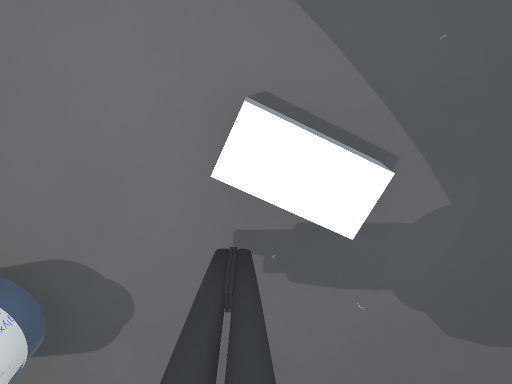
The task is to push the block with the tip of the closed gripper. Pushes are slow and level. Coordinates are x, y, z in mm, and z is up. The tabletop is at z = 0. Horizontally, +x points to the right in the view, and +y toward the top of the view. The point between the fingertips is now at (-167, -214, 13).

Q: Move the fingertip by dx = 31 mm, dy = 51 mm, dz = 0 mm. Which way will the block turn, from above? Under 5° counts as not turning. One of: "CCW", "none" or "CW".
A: CW

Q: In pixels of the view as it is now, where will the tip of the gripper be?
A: (314, 133)

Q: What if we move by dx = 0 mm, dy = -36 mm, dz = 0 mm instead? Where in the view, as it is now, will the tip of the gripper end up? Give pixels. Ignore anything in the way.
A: (235, 326)
